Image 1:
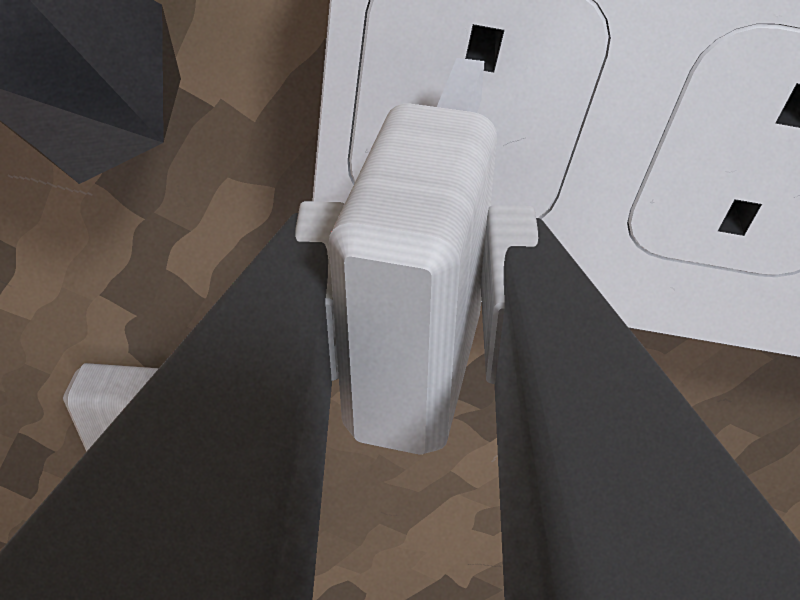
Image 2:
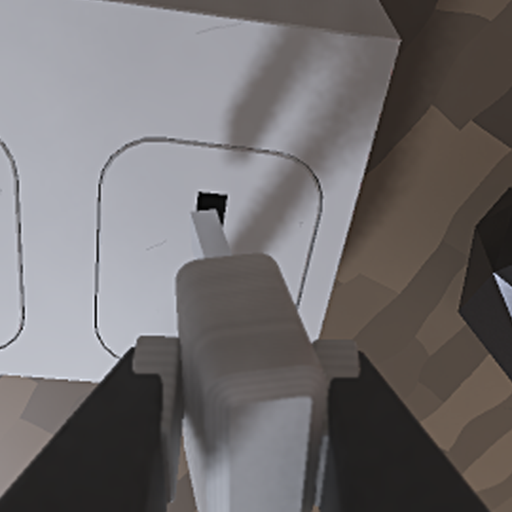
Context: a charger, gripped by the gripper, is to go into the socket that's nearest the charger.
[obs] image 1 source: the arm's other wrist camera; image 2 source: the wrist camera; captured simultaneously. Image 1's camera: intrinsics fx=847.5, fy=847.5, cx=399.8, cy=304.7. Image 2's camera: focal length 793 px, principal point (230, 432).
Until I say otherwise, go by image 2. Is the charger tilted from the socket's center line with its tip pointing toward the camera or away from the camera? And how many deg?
0°
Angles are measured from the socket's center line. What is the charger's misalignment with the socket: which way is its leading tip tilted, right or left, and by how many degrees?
Left, 8 degrees
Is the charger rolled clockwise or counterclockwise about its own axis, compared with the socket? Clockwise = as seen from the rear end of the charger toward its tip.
counterclockwise
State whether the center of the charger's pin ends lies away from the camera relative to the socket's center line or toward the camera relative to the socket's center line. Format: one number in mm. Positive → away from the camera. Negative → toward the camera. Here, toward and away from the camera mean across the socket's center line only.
-1
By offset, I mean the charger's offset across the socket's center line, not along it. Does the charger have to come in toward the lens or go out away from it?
out
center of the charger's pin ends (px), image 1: (465, 141)
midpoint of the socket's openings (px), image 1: (469, 111)
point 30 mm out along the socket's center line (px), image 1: (460, 231)
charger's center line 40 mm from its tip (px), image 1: (403, 322)
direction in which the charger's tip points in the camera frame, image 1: [0.24, -0.68, 0.69]
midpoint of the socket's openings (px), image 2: (202, 270)
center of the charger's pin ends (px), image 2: (204, 286)
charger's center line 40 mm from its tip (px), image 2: (254, 455)
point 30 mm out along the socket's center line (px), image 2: (205, 383)
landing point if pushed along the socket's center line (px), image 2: (203, 264)
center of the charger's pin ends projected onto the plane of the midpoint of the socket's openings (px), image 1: (467, 118)
